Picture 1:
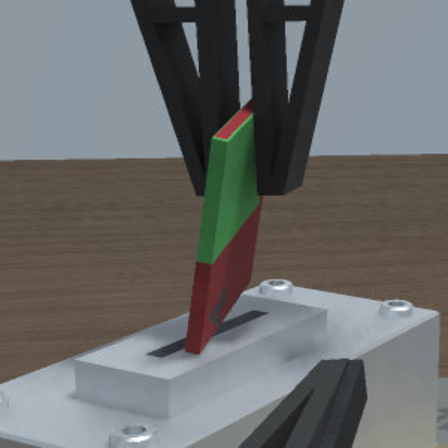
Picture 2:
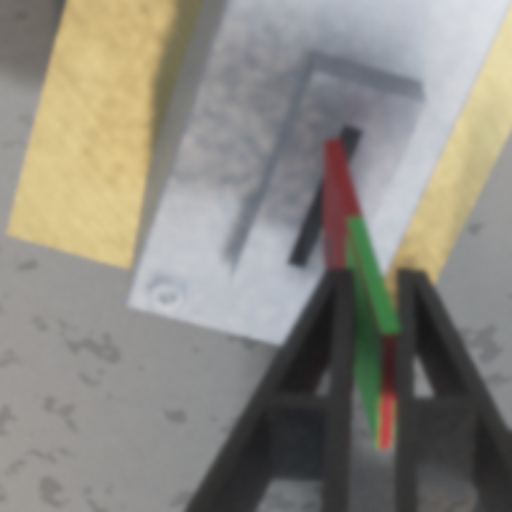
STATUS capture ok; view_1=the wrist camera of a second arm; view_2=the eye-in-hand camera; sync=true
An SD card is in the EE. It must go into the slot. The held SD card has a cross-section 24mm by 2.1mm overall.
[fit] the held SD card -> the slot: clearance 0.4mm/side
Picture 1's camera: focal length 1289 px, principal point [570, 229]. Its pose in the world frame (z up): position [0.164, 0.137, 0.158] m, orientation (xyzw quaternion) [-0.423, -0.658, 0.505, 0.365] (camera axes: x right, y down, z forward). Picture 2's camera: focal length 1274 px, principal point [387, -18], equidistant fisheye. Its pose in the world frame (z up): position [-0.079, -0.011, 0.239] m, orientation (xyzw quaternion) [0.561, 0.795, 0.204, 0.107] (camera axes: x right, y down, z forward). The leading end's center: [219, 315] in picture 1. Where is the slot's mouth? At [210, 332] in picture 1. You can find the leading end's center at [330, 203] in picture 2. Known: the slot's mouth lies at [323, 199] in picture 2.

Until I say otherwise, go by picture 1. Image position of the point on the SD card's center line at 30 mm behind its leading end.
[245, 124]
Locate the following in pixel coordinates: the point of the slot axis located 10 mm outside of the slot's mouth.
[209, 265]
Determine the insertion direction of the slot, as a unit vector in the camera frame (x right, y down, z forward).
[-0.05, 0.97, 0.22]
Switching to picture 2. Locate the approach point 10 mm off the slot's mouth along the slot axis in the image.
[324, 245]
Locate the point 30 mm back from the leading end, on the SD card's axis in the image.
[383, 381]
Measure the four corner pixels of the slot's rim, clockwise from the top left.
[343, 124], [364, 130], [305, 269], [285, 264]
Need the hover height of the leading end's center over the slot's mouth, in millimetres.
2 mm
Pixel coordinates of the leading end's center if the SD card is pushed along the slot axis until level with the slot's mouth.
[330, 193]
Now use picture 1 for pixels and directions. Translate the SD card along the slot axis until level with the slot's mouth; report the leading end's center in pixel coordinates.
[219, 330]
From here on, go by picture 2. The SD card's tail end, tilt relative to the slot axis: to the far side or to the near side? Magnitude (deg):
far side, 10.1°
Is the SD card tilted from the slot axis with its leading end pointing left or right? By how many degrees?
left, 10.3°
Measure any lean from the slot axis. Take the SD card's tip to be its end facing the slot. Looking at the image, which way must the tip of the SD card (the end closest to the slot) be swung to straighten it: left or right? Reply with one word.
right
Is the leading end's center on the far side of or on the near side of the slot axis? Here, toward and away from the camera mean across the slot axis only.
near side
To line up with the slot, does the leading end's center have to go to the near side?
no
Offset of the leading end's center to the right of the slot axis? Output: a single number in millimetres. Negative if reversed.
1
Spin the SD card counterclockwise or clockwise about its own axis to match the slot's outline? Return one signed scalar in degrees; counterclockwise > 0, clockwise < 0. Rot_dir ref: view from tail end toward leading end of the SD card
-20.0
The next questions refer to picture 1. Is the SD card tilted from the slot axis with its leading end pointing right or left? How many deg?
left, 7.0°
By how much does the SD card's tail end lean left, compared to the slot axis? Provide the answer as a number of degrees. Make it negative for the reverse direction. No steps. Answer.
-7.0
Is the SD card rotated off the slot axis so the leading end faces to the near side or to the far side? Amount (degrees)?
far side, 12.6°
